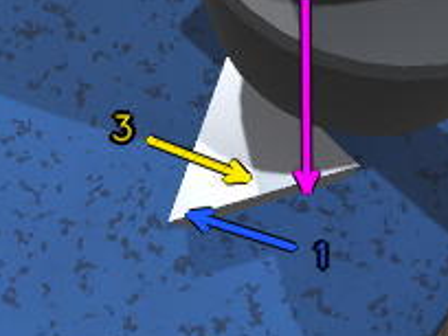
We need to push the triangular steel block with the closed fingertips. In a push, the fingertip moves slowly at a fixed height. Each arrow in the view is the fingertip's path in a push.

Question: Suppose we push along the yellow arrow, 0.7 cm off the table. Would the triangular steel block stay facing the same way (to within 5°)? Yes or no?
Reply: No
